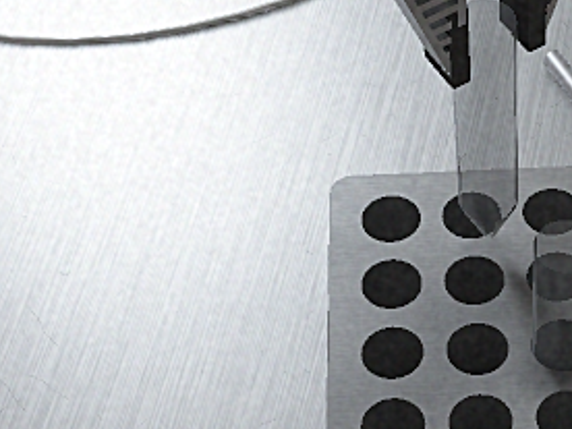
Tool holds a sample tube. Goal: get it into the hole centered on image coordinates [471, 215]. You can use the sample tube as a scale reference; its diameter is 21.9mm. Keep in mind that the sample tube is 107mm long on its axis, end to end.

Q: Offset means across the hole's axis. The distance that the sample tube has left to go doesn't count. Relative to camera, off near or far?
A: Near
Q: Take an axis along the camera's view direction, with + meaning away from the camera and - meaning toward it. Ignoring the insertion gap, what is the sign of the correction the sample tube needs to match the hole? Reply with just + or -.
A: +
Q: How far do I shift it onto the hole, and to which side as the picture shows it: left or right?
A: 6.6 mm to the left
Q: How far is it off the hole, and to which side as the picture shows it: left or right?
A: 6.6 mm to the right
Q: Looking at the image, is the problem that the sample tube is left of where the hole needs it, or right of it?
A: It's right of it.
